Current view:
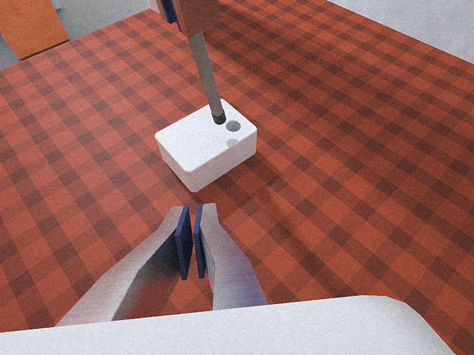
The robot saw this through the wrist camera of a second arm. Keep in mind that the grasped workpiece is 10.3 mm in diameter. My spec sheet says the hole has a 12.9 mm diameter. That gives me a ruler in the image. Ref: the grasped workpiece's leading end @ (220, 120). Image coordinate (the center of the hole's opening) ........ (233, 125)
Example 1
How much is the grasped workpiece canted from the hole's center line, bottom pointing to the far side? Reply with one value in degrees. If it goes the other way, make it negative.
+8

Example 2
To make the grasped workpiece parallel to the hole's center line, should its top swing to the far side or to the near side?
Far side

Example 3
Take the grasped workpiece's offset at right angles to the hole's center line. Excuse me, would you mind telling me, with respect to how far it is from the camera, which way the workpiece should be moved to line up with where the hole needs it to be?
Farther from the camera

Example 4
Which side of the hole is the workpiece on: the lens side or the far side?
the lens side

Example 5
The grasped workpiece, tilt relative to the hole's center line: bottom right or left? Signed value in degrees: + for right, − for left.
+7
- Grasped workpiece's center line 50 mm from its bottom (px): (206, 74)
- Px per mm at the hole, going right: 1.2
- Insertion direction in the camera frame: [0.02, 0.57, 0.82]
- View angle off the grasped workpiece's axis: 38 deg
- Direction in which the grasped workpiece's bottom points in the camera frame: [0.13, 0.43, 0.89]
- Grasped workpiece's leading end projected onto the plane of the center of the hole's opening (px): (221, 131)
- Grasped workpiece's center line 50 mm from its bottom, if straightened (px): (215, 66)
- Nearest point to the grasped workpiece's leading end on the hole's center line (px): (233, 114)
